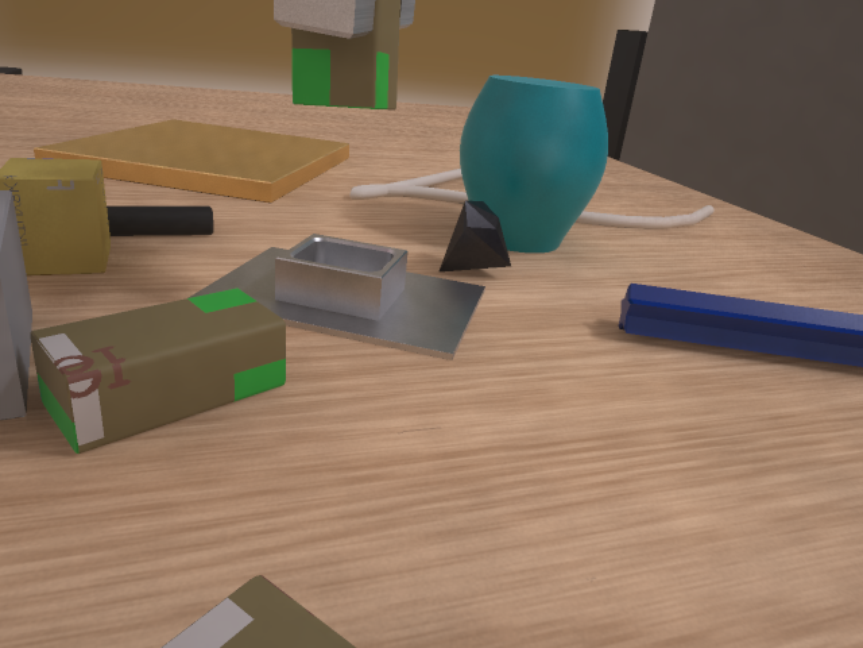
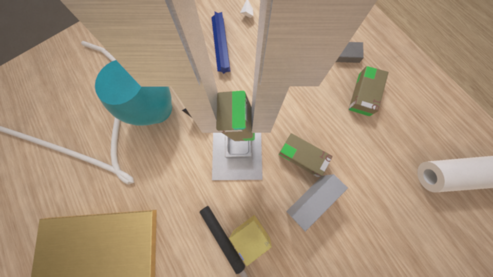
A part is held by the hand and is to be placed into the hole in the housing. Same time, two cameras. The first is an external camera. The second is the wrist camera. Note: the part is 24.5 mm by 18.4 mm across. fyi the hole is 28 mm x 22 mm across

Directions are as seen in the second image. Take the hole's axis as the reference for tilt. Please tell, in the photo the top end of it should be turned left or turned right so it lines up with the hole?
right

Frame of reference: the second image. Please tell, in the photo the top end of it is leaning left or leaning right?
left

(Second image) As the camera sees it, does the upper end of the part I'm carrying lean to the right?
No

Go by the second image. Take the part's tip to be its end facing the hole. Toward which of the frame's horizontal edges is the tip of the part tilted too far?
Toward the top edge

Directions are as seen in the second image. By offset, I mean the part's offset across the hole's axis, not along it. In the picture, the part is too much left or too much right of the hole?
Too much right

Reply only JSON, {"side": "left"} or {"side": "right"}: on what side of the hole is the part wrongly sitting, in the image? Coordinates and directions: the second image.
{"side": "right"}

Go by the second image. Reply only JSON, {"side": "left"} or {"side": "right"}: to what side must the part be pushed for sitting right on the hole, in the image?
{"side": "left"}

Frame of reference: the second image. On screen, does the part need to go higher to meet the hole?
No

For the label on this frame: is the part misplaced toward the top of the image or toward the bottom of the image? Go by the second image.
Top

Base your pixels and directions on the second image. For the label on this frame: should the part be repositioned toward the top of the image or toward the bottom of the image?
Bottom
